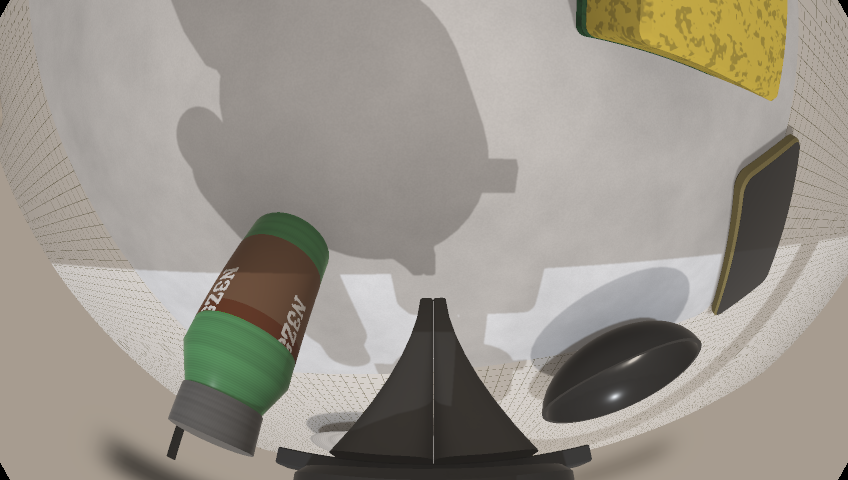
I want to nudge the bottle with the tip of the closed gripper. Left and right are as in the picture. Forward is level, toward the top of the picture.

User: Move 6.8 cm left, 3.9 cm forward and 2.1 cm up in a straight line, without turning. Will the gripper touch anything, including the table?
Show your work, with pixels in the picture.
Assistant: Path of the gripper's tip: (433, 306) to (226, 269)
Height above the table: 1.6 cm to 3.7 cm
After 0.9 cm, the body of the gripper hits the bottle at (252, 445).
Answer: Yes
